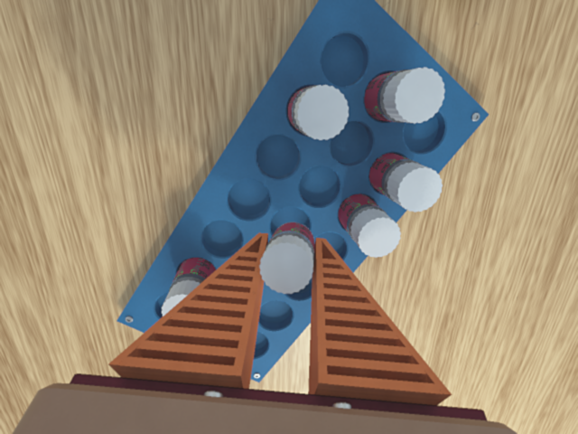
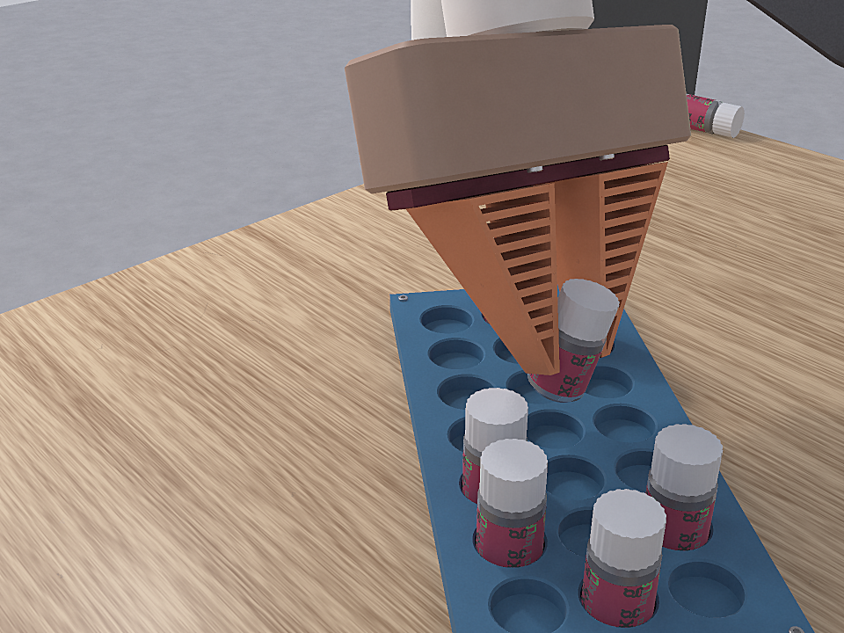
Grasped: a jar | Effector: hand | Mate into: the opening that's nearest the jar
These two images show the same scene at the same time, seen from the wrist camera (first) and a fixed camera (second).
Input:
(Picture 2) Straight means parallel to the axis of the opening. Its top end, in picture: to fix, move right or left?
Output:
left
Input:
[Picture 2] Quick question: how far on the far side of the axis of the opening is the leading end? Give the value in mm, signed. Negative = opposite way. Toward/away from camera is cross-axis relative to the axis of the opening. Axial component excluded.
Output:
1
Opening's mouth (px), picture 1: (290, 226)
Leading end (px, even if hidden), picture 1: (293, 241)
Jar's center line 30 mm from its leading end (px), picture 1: (288, 260)
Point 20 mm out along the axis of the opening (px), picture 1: (294, 241)
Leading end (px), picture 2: (554, 387)
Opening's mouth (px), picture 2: (552, 428)
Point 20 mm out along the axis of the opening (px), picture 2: (556, 383)
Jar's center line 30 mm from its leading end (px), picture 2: (581, 318)
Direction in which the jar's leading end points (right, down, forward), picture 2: [-0.24, 0.82, 0.52]
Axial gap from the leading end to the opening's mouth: 18 mm
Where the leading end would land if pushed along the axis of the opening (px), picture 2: (551, 427)
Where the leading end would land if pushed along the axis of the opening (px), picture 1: (290, 228)
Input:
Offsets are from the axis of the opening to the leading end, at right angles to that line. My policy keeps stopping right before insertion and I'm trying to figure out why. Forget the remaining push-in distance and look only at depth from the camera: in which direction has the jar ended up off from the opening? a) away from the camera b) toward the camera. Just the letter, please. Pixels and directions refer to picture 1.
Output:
a
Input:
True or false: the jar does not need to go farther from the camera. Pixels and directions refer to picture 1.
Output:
True
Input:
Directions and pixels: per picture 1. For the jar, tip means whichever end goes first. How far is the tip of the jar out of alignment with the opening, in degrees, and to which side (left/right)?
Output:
7.2 degrees, right
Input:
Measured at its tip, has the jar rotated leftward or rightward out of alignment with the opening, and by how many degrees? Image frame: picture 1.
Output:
Rightward, 7.2°
